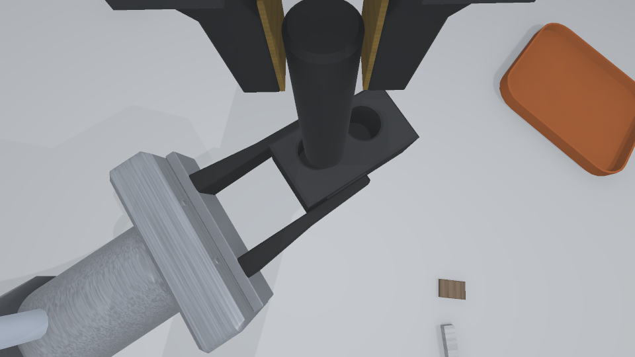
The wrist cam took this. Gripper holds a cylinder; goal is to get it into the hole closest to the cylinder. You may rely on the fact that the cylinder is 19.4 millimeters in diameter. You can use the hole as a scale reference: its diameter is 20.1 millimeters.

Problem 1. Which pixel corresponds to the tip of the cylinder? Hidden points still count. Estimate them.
(324, 150)

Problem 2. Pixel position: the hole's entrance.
(316, 149)

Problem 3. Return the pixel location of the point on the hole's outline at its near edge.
(312, 167)

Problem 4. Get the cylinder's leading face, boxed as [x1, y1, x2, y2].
[308, 134, 341, 166]

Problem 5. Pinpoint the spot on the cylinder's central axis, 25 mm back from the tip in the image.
(324, 128)

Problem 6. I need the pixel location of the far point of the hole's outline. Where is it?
(320, 132)

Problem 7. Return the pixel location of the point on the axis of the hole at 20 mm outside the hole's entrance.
(319, 136)

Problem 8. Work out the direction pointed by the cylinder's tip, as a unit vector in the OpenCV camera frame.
[0.01, 0.28, 0.96]

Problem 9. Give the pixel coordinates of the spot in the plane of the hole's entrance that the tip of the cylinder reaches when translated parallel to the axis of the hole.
(323, 156)

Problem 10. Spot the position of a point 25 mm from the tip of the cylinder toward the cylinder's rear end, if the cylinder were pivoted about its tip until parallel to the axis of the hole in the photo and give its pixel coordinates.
(330, 131)

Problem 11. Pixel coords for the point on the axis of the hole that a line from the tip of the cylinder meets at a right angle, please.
(318, 142)

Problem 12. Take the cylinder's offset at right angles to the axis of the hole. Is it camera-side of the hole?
Yes.

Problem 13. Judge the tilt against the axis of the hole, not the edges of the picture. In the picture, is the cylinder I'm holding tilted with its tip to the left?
No

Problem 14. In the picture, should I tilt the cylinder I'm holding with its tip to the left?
Yes

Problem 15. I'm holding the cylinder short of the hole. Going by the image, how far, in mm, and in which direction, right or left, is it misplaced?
4.0 mm, right

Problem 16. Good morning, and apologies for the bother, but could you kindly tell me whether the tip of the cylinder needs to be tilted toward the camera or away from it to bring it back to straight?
Away

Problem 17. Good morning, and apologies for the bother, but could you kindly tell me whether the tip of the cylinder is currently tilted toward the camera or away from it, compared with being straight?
Toward

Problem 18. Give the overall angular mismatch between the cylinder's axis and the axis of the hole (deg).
6
